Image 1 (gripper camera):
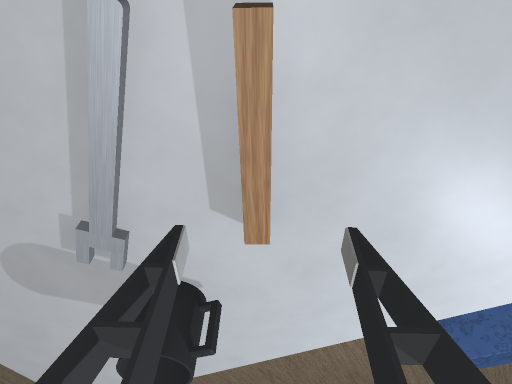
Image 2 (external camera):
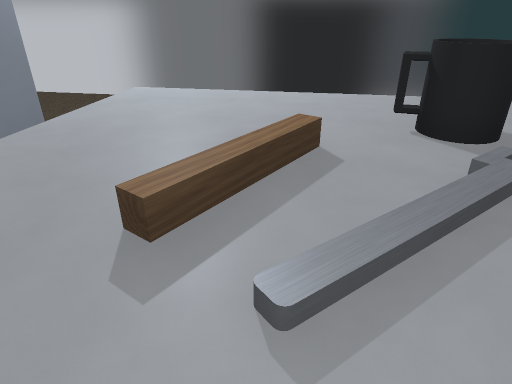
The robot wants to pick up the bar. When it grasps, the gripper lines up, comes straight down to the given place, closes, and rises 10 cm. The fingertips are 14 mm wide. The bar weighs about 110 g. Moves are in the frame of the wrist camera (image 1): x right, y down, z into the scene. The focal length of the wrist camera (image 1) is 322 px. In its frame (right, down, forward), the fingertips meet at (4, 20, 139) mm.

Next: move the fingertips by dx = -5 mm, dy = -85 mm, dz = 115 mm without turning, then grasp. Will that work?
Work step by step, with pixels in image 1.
Open fingertips: (212, 110) and (297, 110)
Their height above the table: 27 mm
Way in: clear.
The fingers overlap it by 4 mm from their tips.
Width at the pads: 26 mm
Once gripped, the pads press on it head-on.
Weight: about 110 g
Center of mass: (256, 145), 37 mm horizontally from the middle of where it's gripped
The pads can hold that.
Answer: Yes
